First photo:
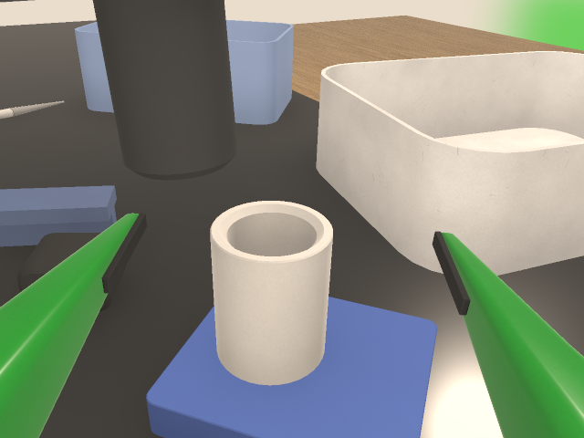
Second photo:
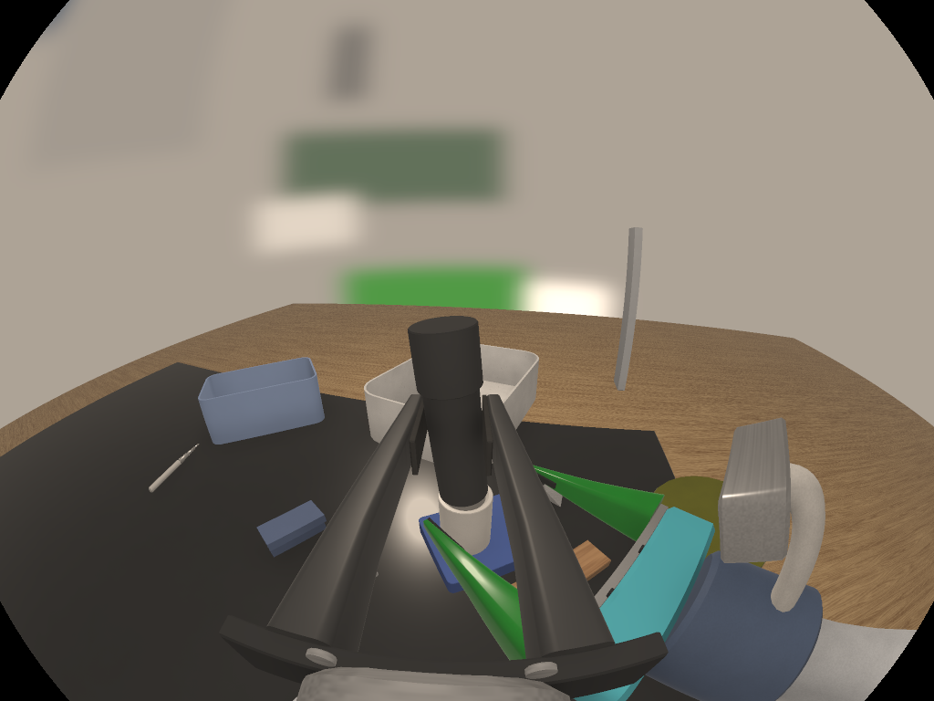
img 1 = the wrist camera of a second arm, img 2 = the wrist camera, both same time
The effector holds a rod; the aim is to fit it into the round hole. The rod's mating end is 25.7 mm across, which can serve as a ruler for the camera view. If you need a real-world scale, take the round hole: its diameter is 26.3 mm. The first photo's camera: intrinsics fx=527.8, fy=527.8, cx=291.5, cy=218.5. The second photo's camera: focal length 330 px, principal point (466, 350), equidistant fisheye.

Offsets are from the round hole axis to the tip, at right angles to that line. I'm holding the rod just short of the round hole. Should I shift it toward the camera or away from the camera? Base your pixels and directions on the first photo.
I should shift it away from the camera.
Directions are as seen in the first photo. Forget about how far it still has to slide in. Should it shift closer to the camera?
No
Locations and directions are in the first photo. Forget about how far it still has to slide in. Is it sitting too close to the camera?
Yes
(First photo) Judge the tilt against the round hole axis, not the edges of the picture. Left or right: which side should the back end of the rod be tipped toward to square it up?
Right
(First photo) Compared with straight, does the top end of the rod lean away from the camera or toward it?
away
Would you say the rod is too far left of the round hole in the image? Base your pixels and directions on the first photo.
Yes
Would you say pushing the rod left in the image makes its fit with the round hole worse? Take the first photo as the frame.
Yes
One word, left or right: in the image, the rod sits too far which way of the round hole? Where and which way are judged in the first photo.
left
